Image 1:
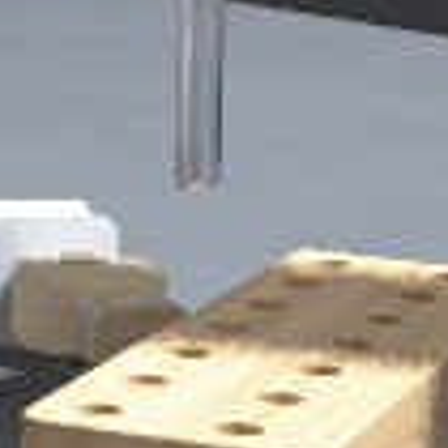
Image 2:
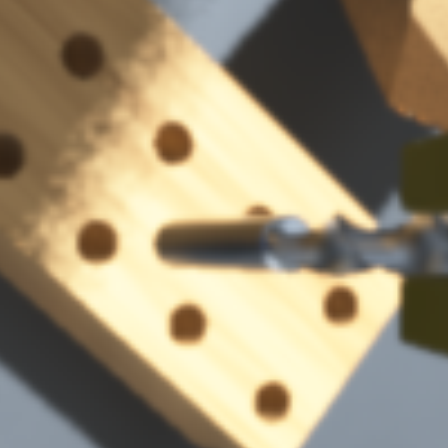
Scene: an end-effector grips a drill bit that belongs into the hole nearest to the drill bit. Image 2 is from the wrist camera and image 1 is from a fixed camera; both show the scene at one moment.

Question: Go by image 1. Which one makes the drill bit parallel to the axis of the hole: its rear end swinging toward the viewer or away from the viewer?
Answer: toward
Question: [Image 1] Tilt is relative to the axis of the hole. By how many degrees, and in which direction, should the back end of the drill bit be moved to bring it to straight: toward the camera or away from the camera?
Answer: 6°, toward the camera
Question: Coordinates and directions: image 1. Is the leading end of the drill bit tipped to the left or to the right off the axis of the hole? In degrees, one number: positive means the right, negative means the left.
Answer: 2
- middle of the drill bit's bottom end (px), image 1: (197, 187)
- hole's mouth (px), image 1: (187, 352)
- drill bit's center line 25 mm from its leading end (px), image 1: (201, 36)
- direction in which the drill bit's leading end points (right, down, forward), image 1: [-0.02, 0.99, 0.13]
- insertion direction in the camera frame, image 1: [-0.05, 0.97, 0.24]
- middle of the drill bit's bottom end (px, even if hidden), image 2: (174, 244)
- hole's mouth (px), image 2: (97, 242)
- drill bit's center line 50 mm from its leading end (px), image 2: (331, 244)
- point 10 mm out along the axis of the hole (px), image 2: (122, 242)
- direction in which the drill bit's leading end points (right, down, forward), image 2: [-0.23, -0.02, 0.97]
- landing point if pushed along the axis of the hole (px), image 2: (97, 243)
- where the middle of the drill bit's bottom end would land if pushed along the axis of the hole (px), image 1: (186, 352)
